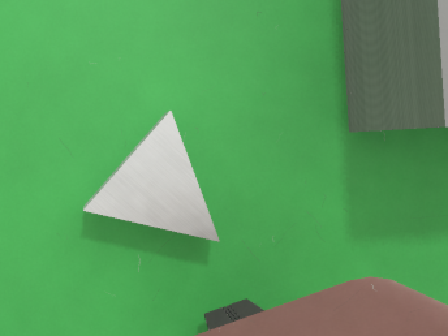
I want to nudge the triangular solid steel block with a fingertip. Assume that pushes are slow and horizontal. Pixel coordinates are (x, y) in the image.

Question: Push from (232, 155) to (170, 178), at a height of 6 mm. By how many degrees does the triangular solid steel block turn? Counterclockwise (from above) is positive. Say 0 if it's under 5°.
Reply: 0
